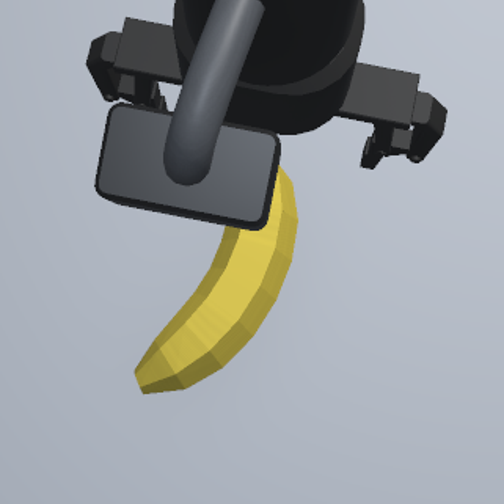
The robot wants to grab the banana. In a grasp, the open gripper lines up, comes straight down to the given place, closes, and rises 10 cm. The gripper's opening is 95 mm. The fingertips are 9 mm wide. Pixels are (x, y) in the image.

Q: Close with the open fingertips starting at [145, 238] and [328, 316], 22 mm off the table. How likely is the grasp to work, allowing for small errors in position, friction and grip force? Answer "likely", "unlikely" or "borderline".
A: borderline
